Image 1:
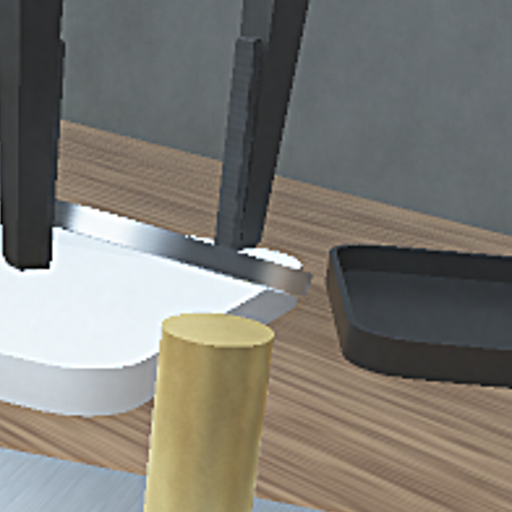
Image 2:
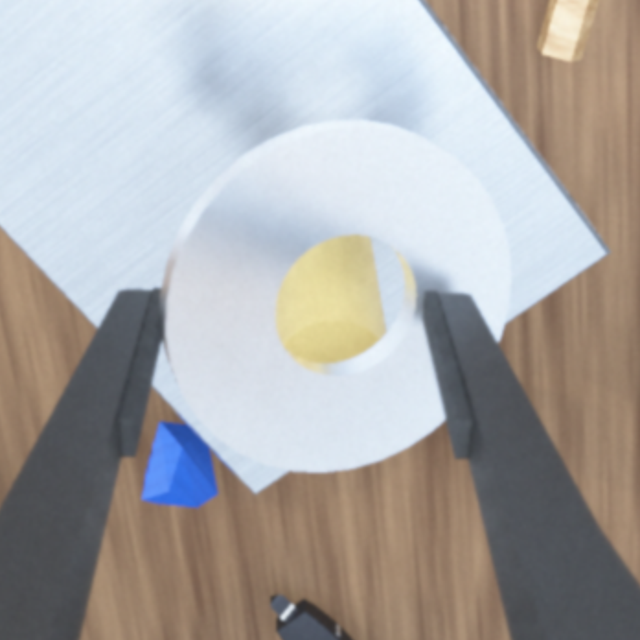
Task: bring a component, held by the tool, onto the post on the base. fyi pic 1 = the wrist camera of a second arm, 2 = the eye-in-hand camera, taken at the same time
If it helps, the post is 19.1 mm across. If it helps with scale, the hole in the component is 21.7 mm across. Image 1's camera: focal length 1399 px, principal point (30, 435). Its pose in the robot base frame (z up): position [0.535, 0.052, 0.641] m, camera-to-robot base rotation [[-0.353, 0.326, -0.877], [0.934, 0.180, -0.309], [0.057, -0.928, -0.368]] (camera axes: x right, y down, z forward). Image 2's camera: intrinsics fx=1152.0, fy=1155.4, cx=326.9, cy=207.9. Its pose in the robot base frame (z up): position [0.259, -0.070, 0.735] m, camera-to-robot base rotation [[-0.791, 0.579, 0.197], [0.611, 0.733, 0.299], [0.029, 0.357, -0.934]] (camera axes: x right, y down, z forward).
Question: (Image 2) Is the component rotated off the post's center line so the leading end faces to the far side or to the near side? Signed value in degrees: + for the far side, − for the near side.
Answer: 2
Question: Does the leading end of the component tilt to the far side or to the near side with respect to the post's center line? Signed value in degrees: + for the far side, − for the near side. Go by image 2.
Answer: 2
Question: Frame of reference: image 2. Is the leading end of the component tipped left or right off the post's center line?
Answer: left
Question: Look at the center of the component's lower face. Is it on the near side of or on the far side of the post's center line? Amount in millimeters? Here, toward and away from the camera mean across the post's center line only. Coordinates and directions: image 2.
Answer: near side, 17.6 mm
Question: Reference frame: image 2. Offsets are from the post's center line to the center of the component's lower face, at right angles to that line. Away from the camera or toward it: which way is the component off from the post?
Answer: toward
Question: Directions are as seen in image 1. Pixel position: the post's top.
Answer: (217, 328)
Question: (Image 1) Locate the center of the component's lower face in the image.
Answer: (160, 257)
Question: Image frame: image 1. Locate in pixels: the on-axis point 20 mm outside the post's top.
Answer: (230, 212)
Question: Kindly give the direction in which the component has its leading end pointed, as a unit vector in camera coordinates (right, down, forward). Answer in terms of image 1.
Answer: [-0.28, 0.95, 0.15]
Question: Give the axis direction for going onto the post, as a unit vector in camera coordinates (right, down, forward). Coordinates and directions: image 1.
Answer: [-0.06, 0.93, 0.37]
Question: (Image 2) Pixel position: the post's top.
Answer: (333, 374)
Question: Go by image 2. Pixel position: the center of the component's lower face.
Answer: (336, 295)
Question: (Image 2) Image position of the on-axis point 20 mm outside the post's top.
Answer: (338, 443)
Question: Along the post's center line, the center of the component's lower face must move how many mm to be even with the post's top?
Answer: 8.1 mm
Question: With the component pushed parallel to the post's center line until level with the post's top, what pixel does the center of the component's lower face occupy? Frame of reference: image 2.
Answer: (334, 273)
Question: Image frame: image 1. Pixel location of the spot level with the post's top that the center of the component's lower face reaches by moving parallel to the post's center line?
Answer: (156, 301)
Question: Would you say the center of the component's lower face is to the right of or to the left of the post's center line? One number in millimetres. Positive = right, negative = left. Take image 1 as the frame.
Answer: -11.0
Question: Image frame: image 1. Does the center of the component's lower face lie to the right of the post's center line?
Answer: no
